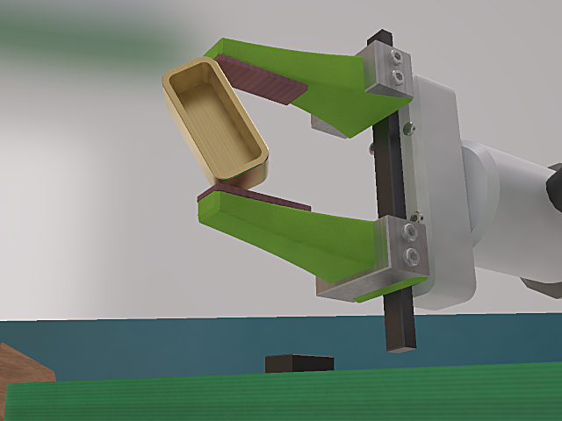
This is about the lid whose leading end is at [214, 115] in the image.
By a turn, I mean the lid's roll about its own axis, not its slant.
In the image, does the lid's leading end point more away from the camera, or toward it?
toward
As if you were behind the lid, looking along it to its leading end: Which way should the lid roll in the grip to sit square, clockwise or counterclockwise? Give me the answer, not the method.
counterclockwise
